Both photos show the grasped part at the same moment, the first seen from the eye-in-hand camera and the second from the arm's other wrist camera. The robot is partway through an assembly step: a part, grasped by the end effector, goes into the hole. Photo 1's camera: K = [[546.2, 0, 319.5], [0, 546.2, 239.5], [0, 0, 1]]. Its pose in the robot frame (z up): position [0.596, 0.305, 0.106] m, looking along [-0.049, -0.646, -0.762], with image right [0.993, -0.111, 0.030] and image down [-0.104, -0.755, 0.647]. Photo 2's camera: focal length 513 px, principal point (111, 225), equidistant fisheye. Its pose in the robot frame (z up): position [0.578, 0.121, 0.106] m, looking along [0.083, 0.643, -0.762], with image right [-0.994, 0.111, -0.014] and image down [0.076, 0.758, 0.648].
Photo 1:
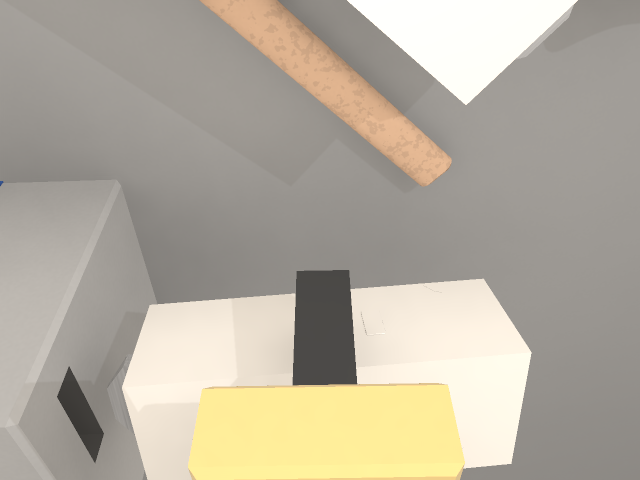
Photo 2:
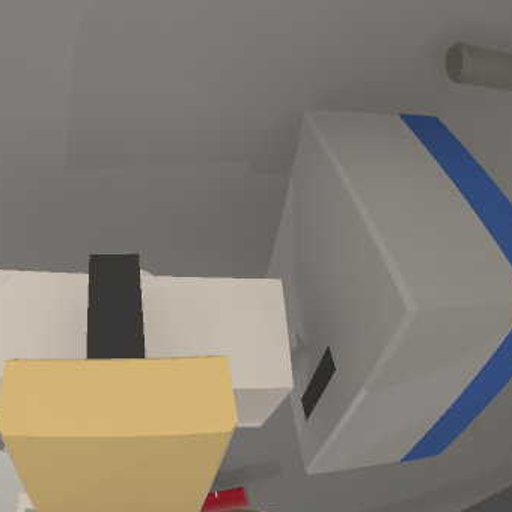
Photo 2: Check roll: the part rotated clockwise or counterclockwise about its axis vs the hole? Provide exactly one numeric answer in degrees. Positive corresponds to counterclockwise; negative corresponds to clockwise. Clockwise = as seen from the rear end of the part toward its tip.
-12
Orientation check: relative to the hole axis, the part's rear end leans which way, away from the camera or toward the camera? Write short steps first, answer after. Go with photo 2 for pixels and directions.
If it were straight, the part would be seen about 70° from end-on
It's seen about 72° from end-on
Its rear end leans 72 - 70 = 2° away from the camera, so its tip points toward the camera
Answer: Away
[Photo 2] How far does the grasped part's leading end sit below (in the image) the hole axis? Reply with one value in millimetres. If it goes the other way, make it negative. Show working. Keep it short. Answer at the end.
Tip at (303, 357), hole at (317, 385)
Gap along the axis ≈ 3.1 mm
Pushed straight in, it lands at (316, 356)
Its miss has a component of 28.8 px up in the image
Scale that way ≈ 4.42 px/mm
Offset = 28.8 / 4.42 = 6.5 mm
Answer: -6.5
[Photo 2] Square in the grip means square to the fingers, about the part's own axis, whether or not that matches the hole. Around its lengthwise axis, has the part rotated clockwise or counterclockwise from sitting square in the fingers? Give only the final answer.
Clockwise
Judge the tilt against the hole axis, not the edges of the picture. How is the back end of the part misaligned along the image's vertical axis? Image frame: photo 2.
Tilted up
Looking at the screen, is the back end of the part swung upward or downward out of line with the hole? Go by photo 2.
upward
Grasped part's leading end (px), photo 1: (112, 401)
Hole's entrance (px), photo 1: (82, 417)
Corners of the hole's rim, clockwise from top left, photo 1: (69, 365), (104, 433), (95, 463), (56, 396)
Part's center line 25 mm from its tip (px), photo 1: (240, 390)
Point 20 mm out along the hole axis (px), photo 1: (191, 413)
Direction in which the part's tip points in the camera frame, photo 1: [-1.00, 0.07, -0.05]
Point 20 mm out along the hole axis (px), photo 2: (231, 391)
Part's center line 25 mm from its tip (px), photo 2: (193, 357)
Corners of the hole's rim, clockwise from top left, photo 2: (328, 344), (335, 369), (306, 421), (301, 399)
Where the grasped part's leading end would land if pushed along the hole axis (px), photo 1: (96, 402)
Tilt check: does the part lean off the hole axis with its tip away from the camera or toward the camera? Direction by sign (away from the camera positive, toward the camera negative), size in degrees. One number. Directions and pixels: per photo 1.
-2
